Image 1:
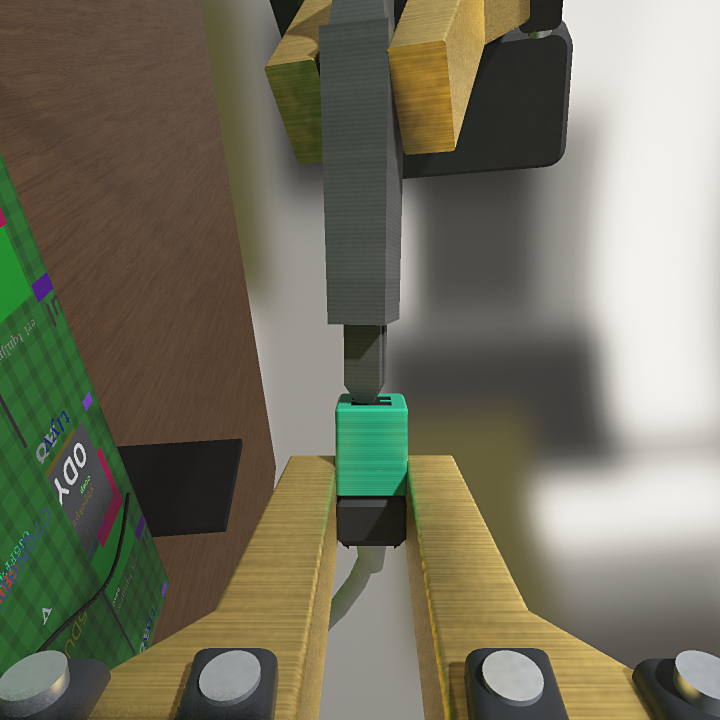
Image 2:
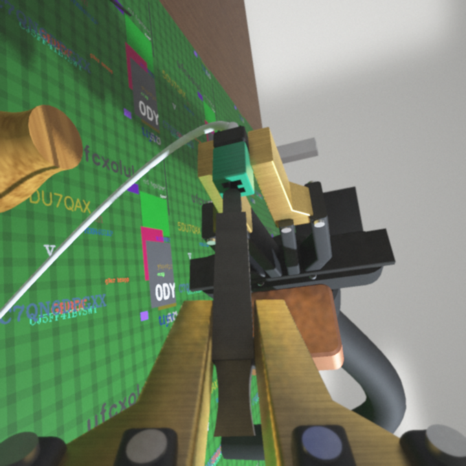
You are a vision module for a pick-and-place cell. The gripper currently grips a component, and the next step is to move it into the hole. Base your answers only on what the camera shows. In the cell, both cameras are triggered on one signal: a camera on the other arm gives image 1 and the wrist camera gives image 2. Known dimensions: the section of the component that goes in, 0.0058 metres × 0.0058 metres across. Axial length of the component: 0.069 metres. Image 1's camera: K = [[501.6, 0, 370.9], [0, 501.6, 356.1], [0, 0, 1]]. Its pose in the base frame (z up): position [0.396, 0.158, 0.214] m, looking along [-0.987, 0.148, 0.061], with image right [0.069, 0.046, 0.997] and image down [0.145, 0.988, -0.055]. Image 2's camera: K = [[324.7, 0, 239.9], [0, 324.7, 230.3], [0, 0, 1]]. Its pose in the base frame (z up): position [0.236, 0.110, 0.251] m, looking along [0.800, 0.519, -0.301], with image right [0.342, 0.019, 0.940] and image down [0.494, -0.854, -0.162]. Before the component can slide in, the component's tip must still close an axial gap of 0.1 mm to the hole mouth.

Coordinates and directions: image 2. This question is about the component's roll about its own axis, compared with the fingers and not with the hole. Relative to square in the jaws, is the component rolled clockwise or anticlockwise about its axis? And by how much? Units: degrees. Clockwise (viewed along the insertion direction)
Anticlockwise, 4 degrees
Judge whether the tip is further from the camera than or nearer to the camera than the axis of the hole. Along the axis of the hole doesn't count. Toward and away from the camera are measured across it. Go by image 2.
Further
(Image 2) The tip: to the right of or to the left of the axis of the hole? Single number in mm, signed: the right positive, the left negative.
-0.5
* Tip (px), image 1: (365, 401)
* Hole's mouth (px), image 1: (371, 400)
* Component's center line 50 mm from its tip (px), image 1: (365, 77)
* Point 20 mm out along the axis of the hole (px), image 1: (371, 279)
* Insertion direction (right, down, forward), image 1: [0.00, 0.99, 0.14]
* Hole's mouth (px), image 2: (233, 187)
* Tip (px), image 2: (232, 191)
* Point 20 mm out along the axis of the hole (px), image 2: (234, 240)
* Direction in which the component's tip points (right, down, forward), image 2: [-0.02, -0.85, 0.53]
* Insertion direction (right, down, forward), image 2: [-0.02, -0.85, 0.53]
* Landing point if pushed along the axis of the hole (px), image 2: (232, 190)
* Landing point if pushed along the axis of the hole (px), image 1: (365, 402)
